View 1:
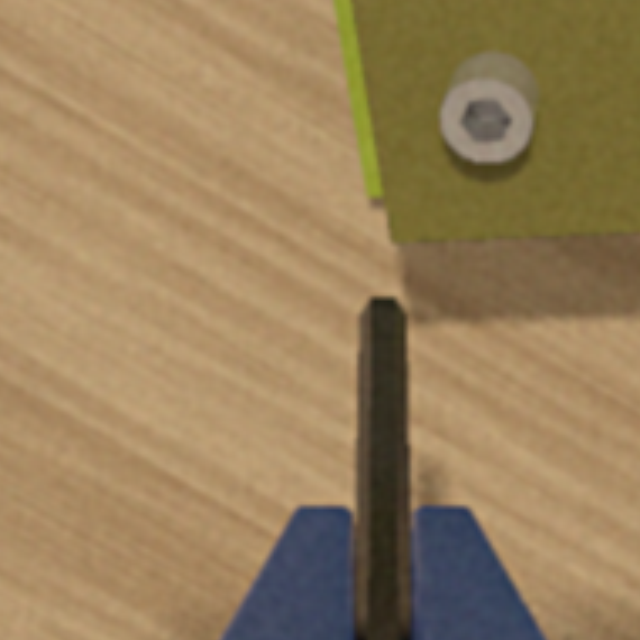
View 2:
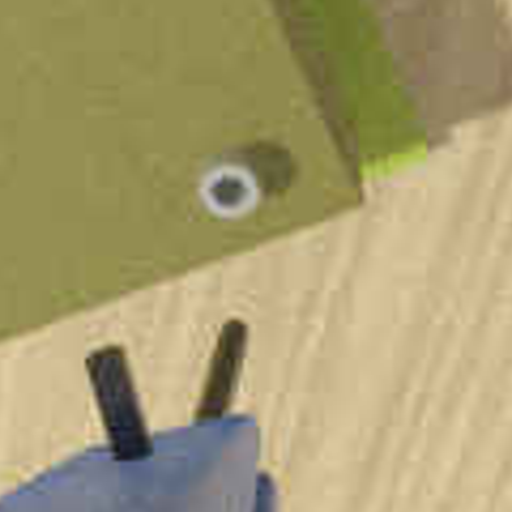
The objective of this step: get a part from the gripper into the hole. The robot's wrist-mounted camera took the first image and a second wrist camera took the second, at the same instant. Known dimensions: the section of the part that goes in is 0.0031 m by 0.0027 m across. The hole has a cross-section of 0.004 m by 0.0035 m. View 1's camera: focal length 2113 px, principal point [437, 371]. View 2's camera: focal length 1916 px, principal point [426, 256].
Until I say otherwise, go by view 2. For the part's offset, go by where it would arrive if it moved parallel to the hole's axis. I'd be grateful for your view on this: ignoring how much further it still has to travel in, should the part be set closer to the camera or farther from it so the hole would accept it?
closer
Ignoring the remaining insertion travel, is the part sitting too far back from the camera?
Yes.
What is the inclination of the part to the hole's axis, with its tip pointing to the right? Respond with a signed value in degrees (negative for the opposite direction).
4.6
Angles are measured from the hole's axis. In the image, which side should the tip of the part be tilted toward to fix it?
Left
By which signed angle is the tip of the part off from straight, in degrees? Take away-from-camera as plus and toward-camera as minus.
+9.0°
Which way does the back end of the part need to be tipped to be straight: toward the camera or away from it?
The back end needs to be tipped away from the camera.
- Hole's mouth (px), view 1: [485, 121]
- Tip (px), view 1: [383, 313]
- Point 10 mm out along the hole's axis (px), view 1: [467, 183]
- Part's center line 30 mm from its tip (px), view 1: [383, 601]
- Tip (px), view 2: [235, 332]
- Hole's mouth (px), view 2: [229, 191]
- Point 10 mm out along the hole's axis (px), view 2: [227, 231]
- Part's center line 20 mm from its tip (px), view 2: [215, 408]
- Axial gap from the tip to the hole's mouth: 27.4 mm
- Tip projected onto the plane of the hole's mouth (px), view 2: [240, 213]
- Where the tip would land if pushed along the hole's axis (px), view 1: [446, 124]
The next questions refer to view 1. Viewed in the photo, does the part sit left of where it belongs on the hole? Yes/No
Yes
